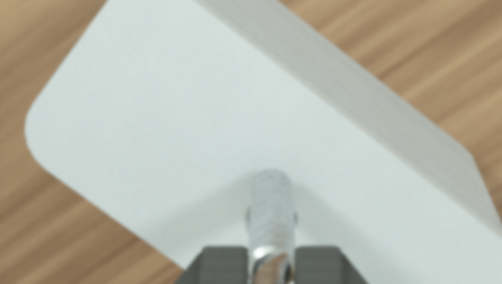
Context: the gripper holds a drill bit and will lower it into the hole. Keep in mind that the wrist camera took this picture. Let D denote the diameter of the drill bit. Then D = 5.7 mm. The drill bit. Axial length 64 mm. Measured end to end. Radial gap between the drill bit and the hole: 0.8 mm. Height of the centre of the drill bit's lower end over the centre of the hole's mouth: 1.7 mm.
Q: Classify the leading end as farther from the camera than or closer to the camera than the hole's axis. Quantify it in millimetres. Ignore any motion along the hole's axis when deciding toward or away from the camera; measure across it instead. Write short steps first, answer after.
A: Leading end at x=272, y=186, hole at x=271, y=222
Gap along the axis ≈ 1.7 mm
Pushed straight in, it lands at x=272, y=182
Its miss has a component of 39.4 px closer to the camera
Scale that way ≈ 6.6 px/mm
Offset = 39.4 / 6.6 = 6.0 mm
=> Closer, 6.0 mm
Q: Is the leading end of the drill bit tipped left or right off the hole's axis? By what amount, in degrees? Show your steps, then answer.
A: Leading end at x=272, y=186
30 mm back along its center line: x=271, y=276
If it were straight, that would be at x=259, y=275
The difference has a component of 11.8 px right
At about 8.89 px/mm, that's 11.8 / 8.89 = 1.3 mm
Its rear end leans asin(1.3 / 30) = 2° that way, so its leading end points left
=> Left, 2°
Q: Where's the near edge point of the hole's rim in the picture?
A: x=274, y=198
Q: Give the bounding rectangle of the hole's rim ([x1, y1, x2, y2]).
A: [246, 198, 296, 245]
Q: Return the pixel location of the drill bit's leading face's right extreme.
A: x=288, y=188
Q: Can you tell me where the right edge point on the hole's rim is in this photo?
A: x=296, y=225
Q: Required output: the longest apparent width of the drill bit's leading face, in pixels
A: 33 px
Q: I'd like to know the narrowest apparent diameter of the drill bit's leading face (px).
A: 30 px
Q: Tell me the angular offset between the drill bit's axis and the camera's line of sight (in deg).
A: 20°
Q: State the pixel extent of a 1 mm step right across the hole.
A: 7.0
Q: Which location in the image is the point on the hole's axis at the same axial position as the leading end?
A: x=270, y=226
